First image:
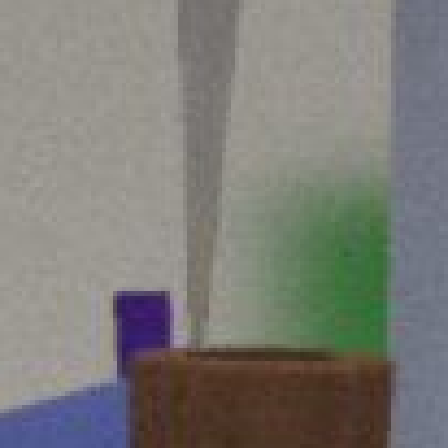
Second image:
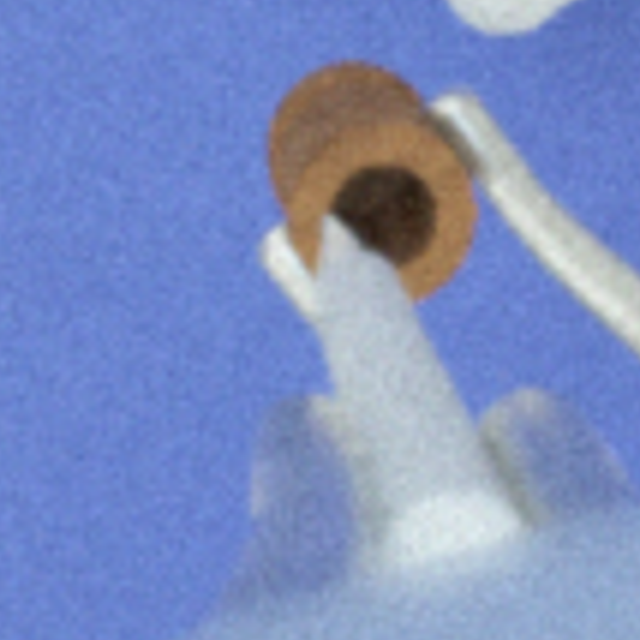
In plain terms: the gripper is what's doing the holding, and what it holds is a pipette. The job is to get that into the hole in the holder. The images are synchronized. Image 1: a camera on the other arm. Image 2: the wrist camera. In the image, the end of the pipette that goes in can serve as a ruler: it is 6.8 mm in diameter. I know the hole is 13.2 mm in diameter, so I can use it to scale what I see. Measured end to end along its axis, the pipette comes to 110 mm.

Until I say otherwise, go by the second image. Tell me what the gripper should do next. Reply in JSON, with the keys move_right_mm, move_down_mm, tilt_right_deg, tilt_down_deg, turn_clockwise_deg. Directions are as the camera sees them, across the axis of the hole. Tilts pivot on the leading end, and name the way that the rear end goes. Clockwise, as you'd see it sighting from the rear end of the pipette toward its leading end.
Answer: {"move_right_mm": 6.7, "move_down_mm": -0.1, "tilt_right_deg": -1, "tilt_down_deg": 1, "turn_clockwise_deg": 0}
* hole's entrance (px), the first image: (261, 355)
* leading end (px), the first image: (197, 349)
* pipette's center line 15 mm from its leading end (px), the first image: (203, 162)
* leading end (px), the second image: (327, 219)
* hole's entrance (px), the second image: (383, 218)
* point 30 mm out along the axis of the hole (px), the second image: (409, 274)
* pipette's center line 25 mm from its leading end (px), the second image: (344, 263)
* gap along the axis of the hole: 0 mm
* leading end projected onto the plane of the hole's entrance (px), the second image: (327, 219)
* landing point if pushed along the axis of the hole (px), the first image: (197, 350)

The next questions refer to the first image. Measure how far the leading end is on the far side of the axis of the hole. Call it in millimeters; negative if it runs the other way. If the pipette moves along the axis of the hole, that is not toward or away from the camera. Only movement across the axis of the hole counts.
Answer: 4

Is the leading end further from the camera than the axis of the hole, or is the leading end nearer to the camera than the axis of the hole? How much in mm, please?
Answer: 4 mm further
